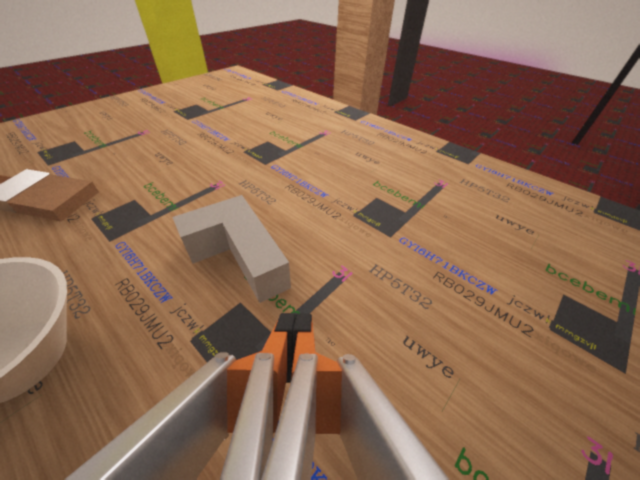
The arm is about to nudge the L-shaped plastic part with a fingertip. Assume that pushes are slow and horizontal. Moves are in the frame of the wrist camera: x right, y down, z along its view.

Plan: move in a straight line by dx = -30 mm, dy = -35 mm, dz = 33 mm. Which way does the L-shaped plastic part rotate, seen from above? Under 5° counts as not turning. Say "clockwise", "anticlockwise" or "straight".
straight

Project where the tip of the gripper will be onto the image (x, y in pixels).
(254, 265)

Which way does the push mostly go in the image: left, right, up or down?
up

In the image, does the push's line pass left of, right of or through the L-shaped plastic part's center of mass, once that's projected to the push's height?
Through it
